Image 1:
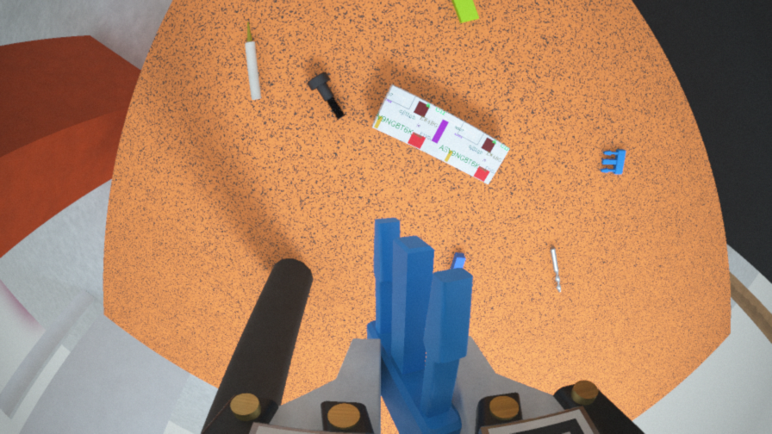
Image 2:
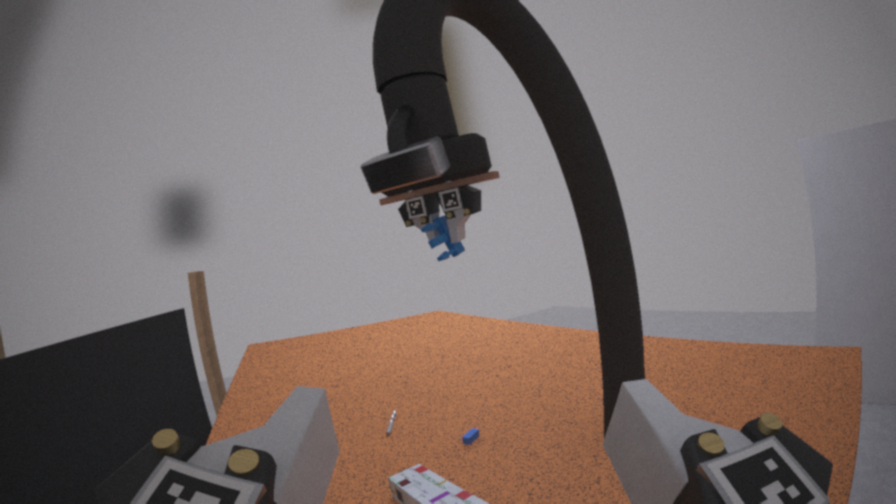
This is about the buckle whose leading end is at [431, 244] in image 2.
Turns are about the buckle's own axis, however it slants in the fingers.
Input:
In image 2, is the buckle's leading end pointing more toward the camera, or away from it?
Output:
toward
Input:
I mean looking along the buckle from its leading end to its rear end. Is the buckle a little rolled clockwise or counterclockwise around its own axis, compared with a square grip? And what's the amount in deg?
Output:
counterclockwise, 18°
